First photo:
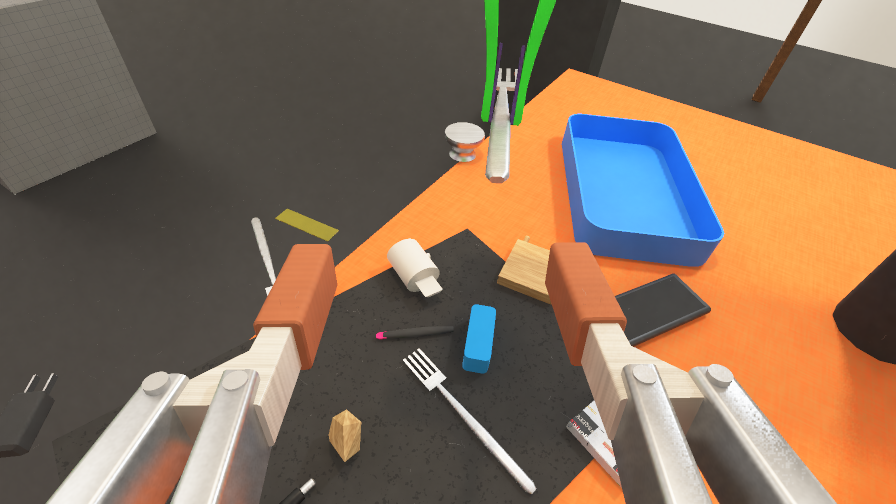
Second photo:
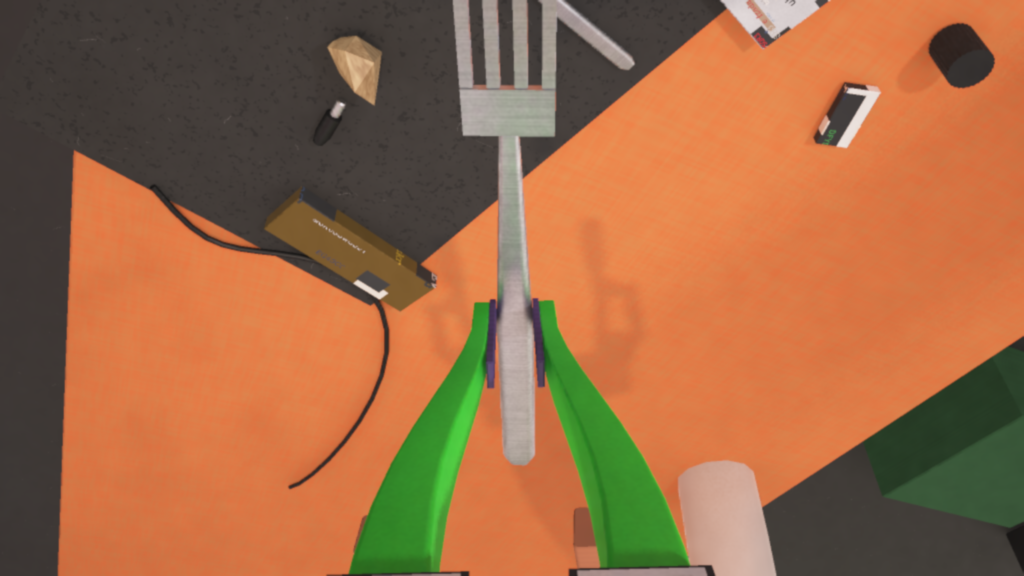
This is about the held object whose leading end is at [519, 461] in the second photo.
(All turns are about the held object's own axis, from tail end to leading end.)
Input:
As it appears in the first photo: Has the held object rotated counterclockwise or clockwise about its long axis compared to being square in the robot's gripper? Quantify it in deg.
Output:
5° counterclockwise
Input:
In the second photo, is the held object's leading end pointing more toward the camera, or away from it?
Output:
away
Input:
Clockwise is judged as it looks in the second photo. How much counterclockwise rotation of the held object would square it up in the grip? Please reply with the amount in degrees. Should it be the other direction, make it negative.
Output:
5
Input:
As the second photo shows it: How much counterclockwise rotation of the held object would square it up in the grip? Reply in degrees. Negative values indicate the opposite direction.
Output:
5
